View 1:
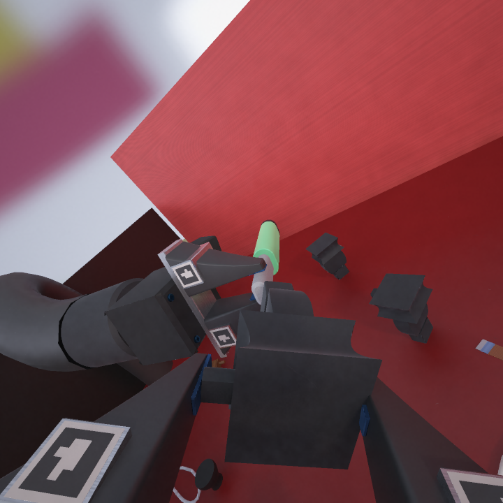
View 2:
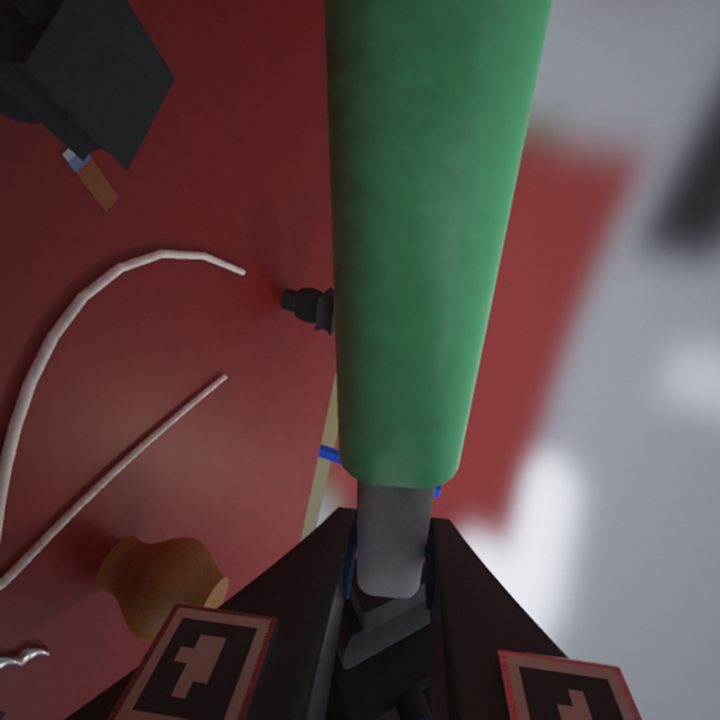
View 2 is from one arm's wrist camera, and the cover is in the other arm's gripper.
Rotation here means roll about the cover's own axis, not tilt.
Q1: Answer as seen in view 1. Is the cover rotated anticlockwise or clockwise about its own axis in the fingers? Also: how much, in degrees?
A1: 6° clockwise

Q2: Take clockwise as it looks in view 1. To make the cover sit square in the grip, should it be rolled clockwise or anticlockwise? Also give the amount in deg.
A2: 6° anticlockwise

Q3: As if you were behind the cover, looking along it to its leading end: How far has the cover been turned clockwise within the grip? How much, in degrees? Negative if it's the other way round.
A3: 6

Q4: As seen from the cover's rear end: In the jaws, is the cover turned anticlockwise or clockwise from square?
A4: clockwise
